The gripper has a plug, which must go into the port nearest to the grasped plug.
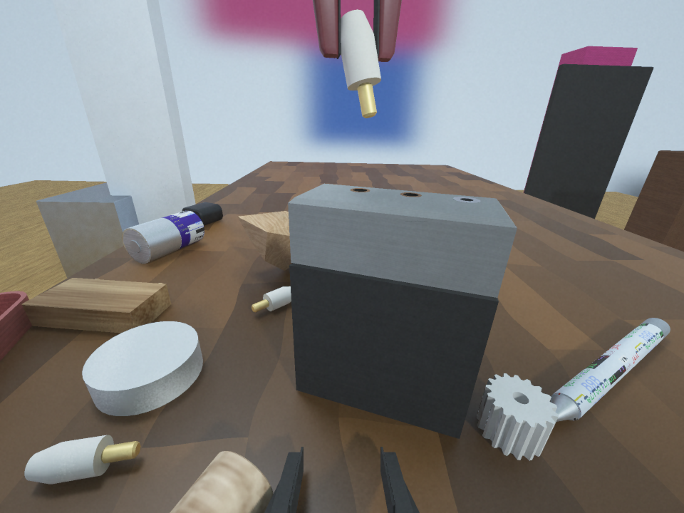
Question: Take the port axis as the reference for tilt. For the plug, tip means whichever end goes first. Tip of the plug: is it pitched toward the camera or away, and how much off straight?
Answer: Toward, 8°
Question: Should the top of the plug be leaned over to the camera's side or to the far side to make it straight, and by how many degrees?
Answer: To the camera's side, 8 degrees.
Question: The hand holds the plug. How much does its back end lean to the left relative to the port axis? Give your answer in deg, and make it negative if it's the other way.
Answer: +14
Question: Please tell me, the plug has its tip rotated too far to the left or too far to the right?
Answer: Too far to the right.
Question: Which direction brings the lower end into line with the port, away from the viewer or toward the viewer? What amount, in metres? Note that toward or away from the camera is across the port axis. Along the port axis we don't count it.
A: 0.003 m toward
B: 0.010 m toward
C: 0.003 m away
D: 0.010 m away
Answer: A
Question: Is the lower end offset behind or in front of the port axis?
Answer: behind
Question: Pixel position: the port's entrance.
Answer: x=360, y=190
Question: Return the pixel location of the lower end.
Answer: x=369, y=116
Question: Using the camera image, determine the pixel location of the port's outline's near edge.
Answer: x=360, y=191
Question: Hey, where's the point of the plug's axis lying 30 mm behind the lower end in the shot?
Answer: x=353, y=24
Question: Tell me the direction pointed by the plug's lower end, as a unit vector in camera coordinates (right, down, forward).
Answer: [0.21, 0.94, 0.25]
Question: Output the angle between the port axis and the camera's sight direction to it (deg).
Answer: 79°
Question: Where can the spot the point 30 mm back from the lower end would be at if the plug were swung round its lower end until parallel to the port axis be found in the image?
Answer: x=375, y=15
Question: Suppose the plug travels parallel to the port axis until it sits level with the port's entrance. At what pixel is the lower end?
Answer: x=365, y=188
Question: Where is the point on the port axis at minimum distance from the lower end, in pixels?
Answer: x=363, y=116
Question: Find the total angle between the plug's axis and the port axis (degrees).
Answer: 16°
